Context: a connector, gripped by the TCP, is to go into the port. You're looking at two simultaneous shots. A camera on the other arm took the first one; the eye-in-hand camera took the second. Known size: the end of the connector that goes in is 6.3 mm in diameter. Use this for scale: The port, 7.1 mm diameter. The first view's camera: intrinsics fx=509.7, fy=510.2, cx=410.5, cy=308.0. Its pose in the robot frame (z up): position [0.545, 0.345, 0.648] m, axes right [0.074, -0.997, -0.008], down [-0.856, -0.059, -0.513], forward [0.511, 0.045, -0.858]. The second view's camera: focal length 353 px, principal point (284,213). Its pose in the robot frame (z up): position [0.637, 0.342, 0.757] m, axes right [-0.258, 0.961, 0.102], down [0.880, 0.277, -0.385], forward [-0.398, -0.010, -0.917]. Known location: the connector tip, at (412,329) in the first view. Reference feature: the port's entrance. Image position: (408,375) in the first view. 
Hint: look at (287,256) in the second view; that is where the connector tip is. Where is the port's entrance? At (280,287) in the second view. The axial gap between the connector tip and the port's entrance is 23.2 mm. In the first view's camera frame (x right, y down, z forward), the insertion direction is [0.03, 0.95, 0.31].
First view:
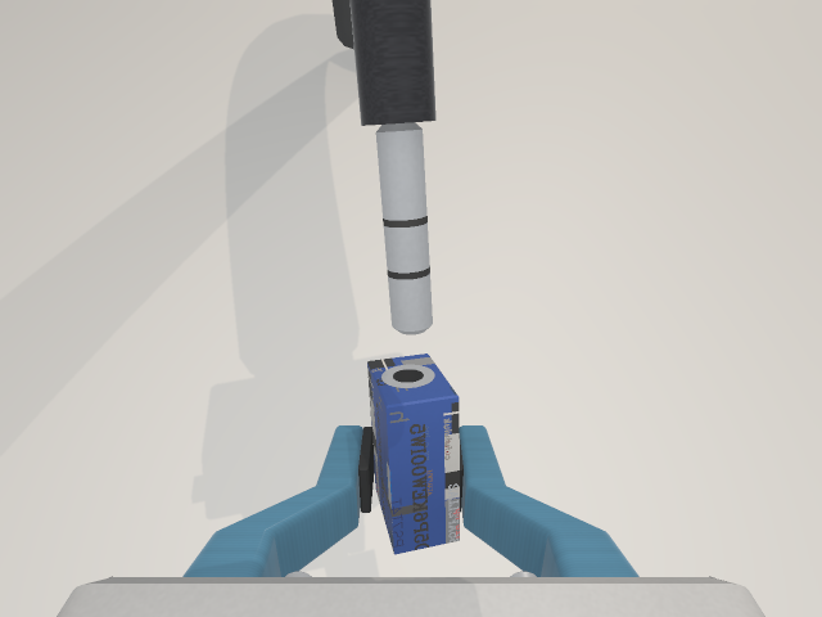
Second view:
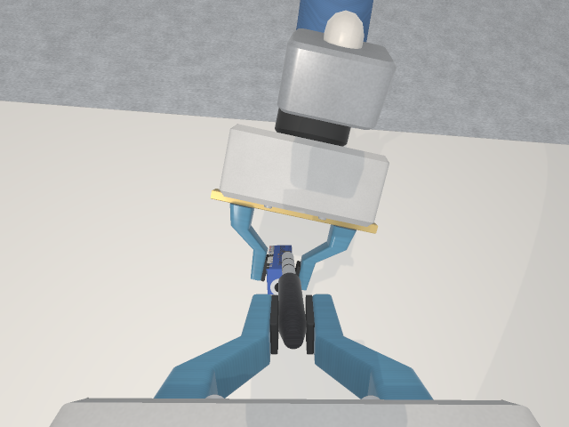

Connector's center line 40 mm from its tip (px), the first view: (393,39)
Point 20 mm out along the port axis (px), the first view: (404,291)
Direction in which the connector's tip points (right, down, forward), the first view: [0.06, 0.94, 0.35]
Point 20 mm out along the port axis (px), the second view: (279,305)
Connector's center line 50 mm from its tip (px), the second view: (291,306)
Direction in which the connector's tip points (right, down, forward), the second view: [-0.02, -0.27, 0.96]
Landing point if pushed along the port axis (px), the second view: (288,240)
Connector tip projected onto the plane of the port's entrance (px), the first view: (417,457)
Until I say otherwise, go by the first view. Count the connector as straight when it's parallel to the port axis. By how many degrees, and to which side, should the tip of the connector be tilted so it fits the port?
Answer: 1.7° to the left
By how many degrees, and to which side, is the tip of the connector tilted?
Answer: 1.7° to the right
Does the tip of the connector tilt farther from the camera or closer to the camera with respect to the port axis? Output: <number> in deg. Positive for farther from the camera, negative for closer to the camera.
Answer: 2.2
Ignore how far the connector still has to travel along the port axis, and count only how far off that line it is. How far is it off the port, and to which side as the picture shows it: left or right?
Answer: 1.2 mm to the right
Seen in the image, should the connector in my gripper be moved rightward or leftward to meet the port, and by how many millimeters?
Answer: Leftward, 1.2 mm
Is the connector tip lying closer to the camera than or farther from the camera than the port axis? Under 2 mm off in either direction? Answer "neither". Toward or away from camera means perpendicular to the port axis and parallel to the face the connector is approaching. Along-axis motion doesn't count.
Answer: Closer
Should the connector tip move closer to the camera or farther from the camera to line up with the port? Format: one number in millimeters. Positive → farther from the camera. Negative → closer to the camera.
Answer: 31.8
